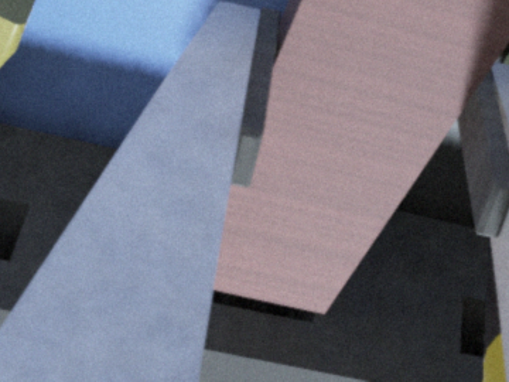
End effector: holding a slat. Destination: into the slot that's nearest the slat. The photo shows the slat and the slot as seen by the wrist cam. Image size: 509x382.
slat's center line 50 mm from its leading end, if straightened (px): x=345, y=78
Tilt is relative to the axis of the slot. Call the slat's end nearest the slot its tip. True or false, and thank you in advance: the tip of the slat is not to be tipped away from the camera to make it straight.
False
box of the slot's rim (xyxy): [167, 236, 322, 323]
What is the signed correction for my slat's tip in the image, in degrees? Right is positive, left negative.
2°
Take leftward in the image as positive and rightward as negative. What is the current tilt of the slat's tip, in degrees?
2°
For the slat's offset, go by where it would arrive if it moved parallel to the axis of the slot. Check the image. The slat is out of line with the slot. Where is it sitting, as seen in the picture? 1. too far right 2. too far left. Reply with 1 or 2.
1
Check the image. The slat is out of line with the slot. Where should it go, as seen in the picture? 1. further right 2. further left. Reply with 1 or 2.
2
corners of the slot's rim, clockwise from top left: x=182, y=236, x=322, y=266, x=313, y=323, x=167, y=293
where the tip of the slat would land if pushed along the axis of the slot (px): x=247, y=296
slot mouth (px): x=247, y=279
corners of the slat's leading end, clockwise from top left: x=192, y=234, x=329, y=265, x=323, y=314, x=181, y=283
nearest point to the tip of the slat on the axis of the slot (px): x=257, y=256
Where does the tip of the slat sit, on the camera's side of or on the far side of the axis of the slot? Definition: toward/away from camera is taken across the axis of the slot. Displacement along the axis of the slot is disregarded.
camera's side
